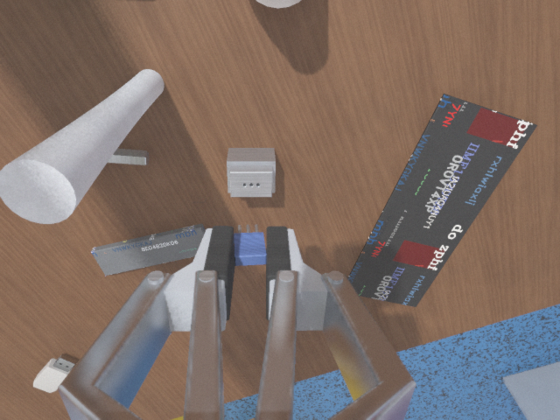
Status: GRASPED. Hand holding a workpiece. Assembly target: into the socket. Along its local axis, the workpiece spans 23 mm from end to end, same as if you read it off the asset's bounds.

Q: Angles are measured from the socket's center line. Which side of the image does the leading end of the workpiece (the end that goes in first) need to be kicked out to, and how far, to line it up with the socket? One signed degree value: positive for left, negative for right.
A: -3.1°

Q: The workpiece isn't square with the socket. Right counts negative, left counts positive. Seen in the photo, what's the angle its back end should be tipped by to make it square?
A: 3.1°

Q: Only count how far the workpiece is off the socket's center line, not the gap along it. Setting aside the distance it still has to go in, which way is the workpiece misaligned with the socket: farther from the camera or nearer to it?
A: Nearer

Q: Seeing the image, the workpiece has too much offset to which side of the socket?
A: The left

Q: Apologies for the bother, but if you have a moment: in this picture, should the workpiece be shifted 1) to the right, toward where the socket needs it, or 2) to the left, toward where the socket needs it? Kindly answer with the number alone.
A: 1

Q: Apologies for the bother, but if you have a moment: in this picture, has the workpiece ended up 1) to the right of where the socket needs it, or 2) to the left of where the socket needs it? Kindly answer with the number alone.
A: 2
